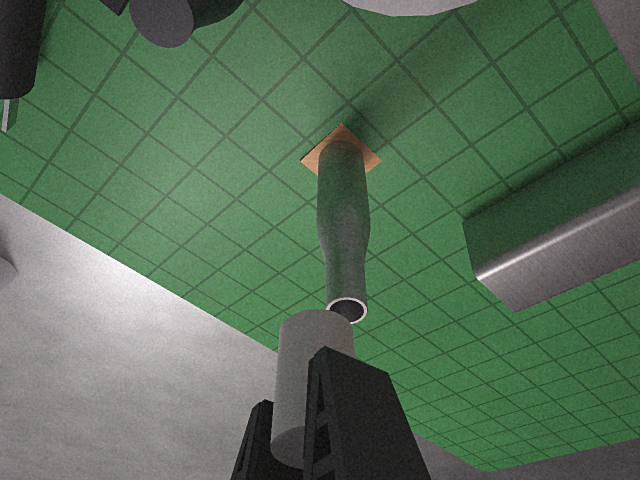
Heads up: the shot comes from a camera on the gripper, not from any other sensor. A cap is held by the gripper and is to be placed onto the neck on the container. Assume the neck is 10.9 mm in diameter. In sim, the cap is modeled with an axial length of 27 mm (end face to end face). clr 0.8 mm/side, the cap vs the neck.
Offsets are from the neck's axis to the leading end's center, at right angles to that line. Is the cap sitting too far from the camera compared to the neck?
No

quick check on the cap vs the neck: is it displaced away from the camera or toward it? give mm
toward the camera, 5.1 mm

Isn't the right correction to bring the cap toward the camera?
No

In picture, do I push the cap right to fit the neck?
Yes

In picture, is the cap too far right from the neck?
No
